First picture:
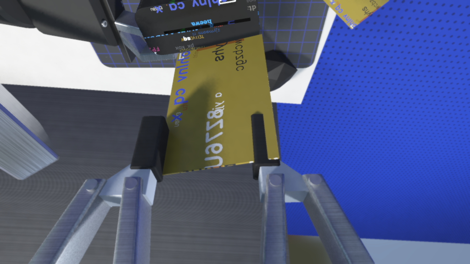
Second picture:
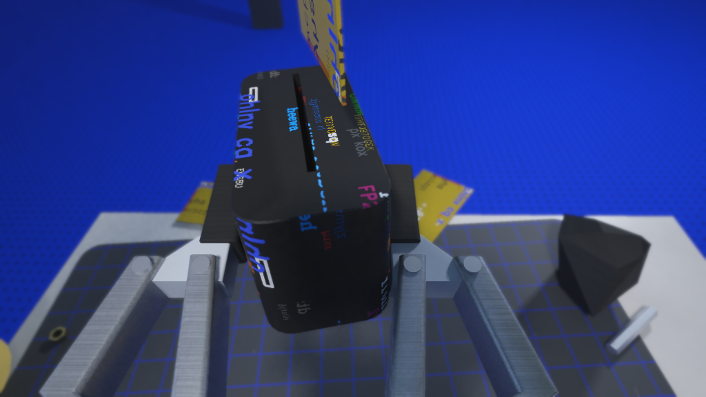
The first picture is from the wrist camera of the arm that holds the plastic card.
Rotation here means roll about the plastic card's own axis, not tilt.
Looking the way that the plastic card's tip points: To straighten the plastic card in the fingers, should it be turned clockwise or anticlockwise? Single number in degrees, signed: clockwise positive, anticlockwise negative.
14
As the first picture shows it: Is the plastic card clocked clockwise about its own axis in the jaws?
No
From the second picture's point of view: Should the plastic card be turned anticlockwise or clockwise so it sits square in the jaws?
Clockwise
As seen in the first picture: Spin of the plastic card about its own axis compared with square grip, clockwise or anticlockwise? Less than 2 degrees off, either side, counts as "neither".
Anticlockwise
